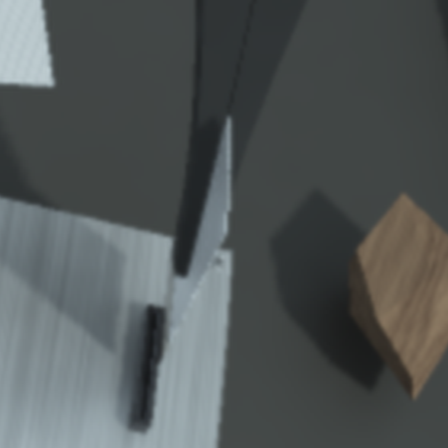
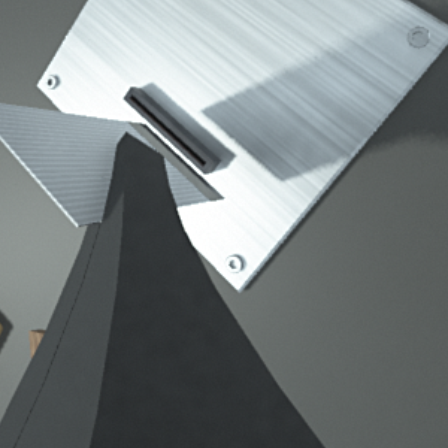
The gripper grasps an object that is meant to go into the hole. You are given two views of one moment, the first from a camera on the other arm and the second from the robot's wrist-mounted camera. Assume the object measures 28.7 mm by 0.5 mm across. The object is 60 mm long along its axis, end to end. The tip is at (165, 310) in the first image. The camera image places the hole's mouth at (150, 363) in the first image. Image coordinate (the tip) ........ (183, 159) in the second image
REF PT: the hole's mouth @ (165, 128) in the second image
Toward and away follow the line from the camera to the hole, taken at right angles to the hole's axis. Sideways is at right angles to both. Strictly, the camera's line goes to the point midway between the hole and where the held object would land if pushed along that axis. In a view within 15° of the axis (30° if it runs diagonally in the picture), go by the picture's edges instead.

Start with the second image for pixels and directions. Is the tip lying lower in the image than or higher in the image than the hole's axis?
Lower
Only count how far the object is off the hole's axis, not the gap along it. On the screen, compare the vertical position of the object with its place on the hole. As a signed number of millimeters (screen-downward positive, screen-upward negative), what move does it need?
-8.3 mm
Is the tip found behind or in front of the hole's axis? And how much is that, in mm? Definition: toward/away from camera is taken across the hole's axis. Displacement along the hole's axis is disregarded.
In front, 8.1 mm
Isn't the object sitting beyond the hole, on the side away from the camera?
No
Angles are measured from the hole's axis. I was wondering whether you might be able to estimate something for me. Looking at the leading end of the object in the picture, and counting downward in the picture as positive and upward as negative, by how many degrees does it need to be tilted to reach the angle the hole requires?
-4°
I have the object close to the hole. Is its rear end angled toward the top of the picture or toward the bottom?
Top
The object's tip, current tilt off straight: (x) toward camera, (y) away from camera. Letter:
y
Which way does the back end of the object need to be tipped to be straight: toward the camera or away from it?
The back end needs to be tipped away from the camera.
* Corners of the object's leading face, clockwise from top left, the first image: (168, 262), (170, 262), (160, 360), (158, 360)
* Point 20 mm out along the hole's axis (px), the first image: (176, 328)
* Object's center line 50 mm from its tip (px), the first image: (217, 198)
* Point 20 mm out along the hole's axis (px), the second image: (124, 129)
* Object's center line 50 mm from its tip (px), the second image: (58, 158)
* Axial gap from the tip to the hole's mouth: 6.6 mm
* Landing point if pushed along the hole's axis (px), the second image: (194, 158)
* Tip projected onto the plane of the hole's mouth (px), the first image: (156, 322)
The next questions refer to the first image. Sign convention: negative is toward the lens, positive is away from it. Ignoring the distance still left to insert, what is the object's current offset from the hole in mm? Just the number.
10.6
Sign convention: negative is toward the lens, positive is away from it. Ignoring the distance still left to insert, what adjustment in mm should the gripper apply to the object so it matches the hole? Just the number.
-10.6
